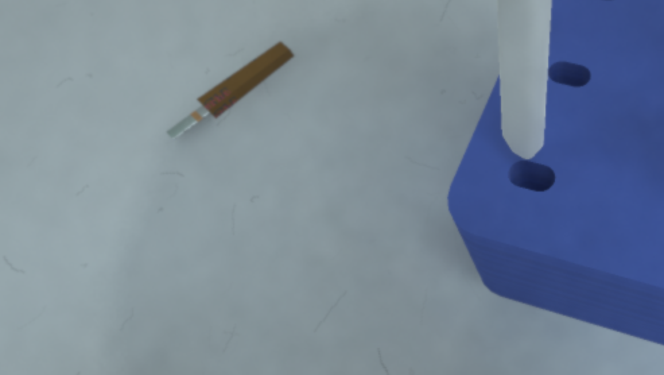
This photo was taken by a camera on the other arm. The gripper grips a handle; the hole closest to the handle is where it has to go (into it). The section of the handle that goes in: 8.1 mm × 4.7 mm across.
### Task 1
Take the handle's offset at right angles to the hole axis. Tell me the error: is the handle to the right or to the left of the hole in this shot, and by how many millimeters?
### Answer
To the left, 0.9 millimeters
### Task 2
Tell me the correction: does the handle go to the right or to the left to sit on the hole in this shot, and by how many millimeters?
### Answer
To the right, 0.9 millimeters
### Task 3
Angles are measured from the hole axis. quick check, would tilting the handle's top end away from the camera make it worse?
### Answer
yes
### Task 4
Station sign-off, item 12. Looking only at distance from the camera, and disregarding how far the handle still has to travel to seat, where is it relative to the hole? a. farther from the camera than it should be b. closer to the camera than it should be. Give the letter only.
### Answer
a
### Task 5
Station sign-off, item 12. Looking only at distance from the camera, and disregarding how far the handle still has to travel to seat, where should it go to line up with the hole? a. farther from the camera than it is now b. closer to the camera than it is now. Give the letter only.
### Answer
b
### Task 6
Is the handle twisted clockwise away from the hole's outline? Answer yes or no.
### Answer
Yes
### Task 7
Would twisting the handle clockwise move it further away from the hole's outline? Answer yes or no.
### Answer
Yes
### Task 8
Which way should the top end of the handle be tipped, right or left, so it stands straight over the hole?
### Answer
It should be tipped left.
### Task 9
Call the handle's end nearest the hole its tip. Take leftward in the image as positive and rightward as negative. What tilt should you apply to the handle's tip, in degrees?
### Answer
-6°
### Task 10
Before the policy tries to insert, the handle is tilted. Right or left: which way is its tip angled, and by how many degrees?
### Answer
Left, 6 degrees
